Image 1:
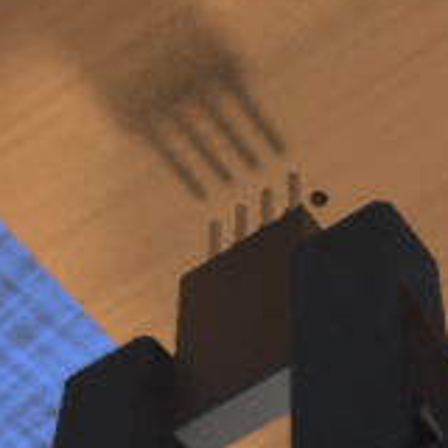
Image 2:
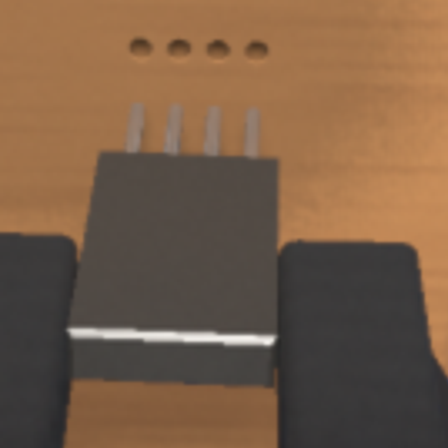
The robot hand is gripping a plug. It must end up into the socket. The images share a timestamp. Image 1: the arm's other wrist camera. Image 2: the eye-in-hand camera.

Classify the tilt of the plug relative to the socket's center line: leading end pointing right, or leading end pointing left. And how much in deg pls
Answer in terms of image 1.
1 degree left

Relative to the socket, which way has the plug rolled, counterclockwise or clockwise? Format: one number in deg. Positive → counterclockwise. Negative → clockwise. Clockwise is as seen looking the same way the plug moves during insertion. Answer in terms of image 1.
0

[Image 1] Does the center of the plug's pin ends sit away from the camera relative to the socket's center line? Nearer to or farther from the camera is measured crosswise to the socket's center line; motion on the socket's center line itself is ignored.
no

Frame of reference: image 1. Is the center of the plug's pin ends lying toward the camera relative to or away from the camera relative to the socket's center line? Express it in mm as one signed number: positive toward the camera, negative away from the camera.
3
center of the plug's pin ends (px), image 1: [254, 201]
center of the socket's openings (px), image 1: [279, 221]
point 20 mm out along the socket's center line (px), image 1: [275, 377]
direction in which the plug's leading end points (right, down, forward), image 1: [-0.03, -0.49, 0.87]
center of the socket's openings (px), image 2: [198, 51]
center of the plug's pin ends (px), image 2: [195, 111]
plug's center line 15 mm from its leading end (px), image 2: [182, 244]
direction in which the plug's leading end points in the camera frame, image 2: [0.02, -0.50, 0.86]
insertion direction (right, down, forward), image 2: [-0.01, -0.51, 0.86]
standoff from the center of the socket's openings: 2 mm
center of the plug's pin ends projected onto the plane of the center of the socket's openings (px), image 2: [195, 97]
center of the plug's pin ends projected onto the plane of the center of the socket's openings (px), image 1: [254, 189]

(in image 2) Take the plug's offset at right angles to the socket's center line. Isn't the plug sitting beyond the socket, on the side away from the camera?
Yes
